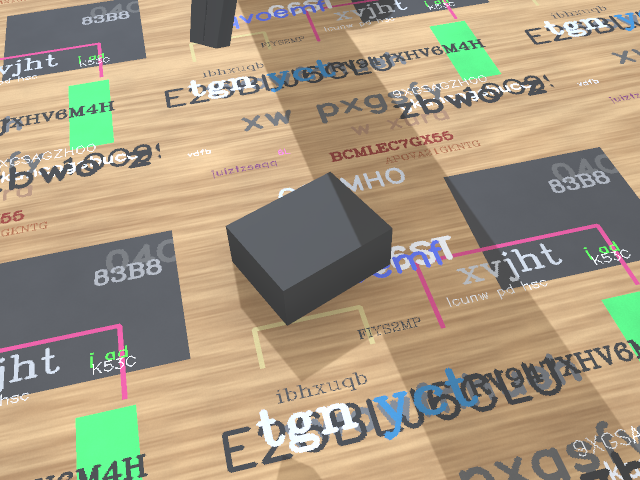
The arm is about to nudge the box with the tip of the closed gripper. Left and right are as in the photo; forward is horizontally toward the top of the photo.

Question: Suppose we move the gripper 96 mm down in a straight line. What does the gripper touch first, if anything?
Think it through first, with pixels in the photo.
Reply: Path of the gripper's tip: (209, 43) to (233, 185)
Height above the table: 137 mm to 41 mm
Nothing is in the way.
Answer: Nothing
